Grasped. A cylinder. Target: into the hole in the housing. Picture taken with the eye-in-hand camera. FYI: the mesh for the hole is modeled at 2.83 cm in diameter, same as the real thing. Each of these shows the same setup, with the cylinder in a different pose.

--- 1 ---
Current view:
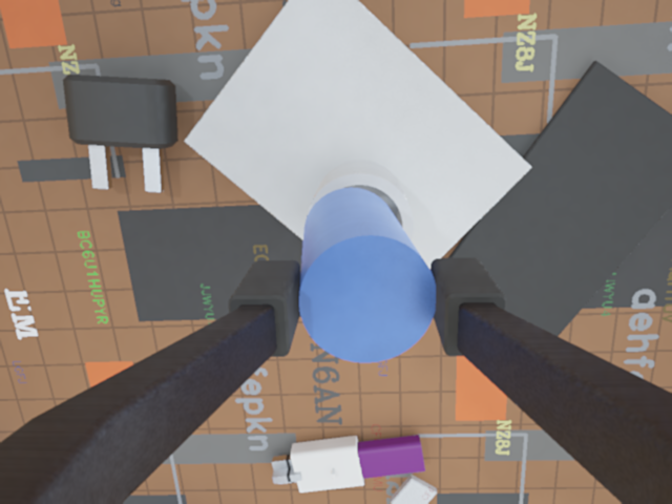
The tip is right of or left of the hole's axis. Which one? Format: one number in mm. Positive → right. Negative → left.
-2.7
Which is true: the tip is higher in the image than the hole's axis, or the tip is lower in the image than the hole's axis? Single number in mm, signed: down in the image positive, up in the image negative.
-2.1
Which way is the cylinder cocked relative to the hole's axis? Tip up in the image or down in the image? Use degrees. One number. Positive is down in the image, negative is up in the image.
0
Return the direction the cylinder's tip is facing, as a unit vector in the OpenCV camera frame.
[-0.04, -0.30, 0.95]

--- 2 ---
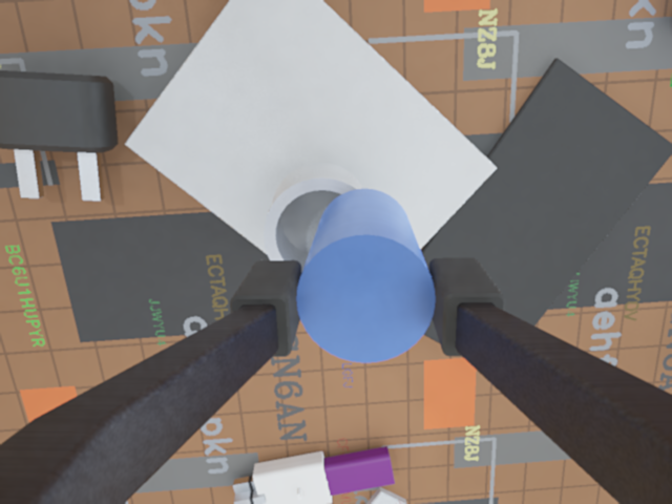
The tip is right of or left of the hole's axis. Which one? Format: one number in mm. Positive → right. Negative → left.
12.6
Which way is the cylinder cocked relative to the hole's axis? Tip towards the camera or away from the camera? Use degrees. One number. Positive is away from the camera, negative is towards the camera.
2
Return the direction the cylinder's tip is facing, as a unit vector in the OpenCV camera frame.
[0.05, -0.30, 0.95]

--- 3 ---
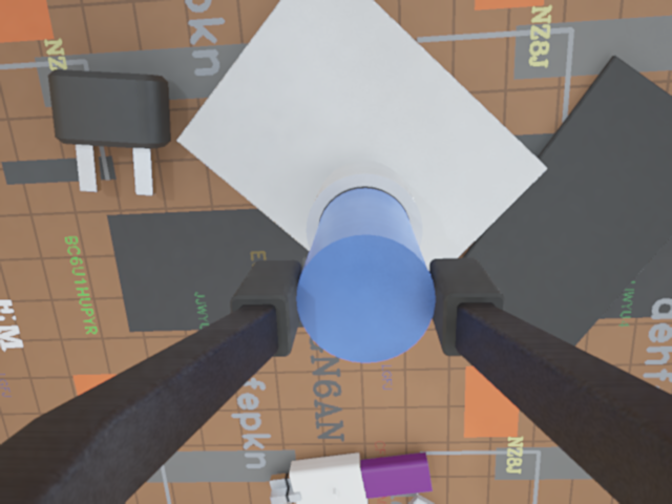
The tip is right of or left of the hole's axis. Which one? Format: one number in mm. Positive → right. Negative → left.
0.1
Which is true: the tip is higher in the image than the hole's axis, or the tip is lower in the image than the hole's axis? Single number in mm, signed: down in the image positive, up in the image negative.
0.1
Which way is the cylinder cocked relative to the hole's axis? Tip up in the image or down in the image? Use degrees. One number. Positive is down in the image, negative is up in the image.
0
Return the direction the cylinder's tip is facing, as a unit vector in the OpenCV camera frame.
[0.05, -0.29, 0.95]
